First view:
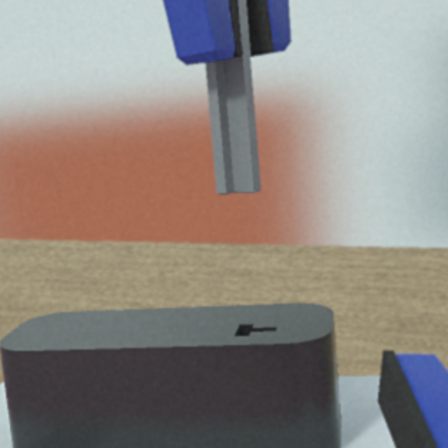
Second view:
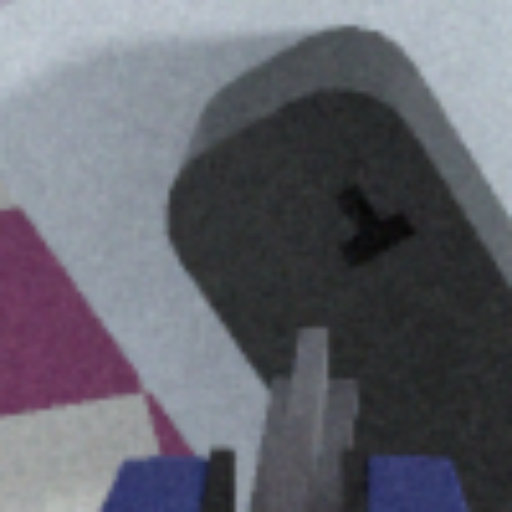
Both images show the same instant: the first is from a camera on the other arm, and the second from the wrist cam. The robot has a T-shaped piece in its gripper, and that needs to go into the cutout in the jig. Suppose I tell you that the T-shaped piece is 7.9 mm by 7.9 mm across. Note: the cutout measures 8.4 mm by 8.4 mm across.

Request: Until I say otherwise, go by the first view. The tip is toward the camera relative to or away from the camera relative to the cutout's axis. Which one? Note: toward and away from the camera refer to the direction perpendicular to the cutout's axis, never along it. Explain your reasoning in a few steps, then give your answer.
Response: The first view: tip at (242, 192), cutout at (256, 329)
The second view: tip at (314, 364), cutout at (364, 221)
Let g be the gap along the axis, d the offset away from the first view's camera, and s the offset to the right in the first view
s ≈ -0.4 mm
In the first view it looks 28.9 mm out along the axis: 0.96 g + 0.29 d = 28.9
In the second view it looks -3.5 mm across the axis (right is positive): -0.72 d - 0.69 s = -3.5
Solving: g = 28.5 mm, d = 5.2 mm
Answer: Away
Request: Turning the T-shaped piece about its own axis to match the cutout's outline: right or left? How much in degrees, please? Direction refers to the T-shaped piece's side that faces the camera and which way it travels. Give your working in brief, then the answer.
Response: Across its tip, its midline runs from (228, 192) to (257, 192)
Matched to the cutout, that would run from (224, 193) to (261, 191)
So it's rolled about 31° left
Answer: Right, 31°
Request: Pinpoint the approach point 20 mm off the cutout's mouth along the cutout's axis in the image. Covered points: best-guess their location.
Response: (248, 236)
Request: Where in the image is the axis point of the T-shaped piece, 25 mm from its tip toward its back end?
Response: (232, 73)
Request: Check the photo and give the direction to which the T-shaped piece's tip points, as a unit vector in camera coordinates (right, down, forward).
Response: [0.10, 0.98, 0.15]
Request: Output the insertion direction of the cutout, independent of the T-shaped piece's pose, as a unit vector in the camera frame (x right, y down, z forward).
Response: [0.10, 0.98, 0.15]
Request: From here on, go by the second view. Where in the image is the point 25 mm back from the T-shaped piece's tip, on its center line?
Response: (296, 495)
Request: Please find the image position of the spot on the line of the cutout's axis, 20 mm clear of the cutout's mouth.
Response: (358, 293)
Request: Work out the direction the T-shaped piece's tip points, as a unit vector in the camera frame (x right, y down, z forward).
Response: [0.04, -0.32, 0.95]
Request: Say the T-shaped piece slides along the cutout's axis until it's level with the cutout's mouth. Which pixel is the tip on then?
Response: (329, 251)
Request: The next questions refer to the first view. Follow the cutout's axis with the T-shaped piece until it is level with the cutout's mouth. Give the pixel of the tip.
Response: (253, 322)
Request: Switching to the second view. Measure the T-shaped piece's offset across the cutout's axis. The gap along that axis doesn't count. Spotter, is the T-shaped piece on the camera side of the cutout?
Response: No
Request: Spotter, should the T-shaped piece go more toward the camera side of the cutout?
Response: Yes
